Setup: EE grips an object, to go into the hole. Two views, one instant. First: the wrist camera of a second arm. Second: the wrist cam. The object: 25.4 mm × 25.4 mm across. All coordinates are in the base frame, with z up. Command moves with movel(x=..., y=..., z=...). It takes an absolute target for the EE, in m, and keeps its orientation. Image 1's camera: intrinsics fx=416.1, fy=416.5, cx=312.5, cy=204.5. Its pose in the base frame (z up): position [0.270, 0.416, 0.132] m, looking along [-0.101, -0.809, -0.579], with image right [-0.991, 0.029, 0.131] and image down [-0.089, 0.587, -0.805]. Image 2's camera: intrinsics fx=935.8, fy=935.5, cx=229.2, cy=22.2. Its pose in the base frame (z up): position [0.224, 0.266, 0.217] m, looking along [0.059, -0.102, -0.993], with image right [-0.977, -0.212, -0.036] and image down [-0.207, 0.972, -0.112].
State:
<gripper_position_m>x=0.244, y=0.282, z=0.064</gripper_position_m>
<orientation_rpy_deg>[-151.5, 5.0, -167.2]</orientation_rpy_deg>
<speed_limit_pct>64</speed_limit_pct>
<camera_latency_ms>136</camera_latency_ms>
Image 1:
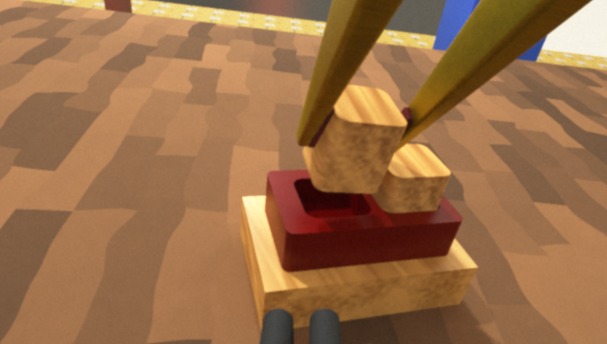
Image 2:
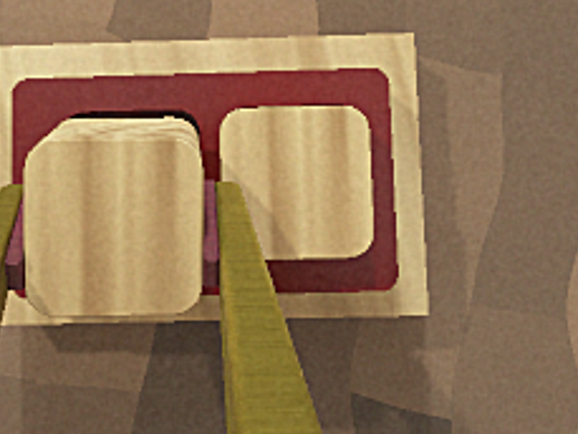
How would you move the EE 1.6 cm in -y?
movel(x=0.244, y=0.266, z=0.064)
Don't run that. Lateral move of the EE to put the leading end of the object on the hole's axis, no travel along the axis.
movel(x=0.245, y=0.281, z=0.064)
